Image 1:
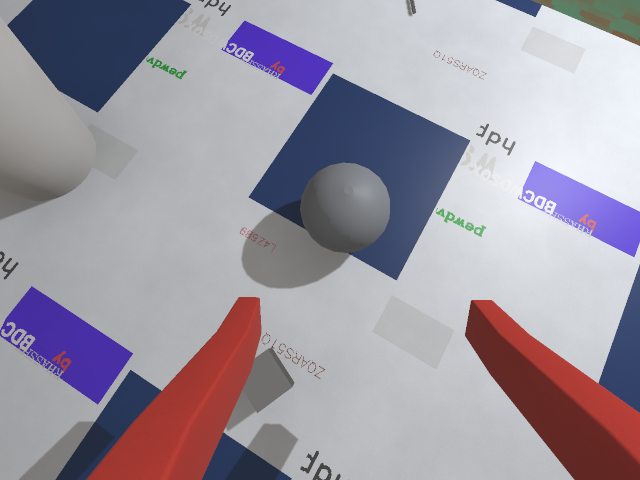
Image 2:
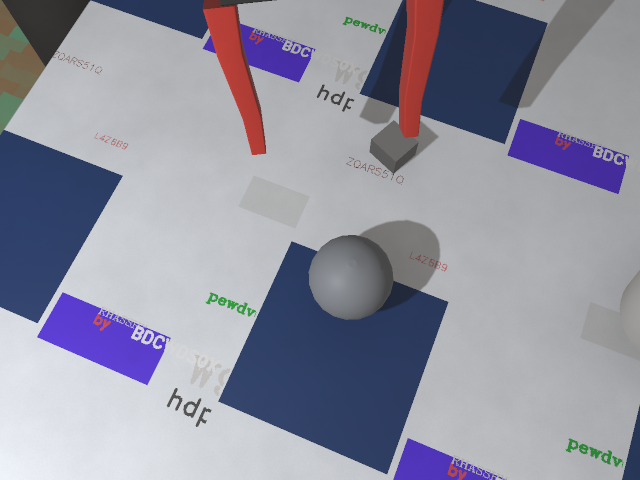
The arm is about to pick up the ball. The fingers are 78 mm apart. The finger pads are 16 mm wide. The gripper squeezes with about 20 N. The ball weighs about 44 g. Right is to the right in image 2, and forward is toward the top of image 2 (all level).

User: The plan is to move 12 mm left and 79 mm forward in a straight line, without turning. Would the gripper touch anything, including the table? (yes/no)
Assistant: no
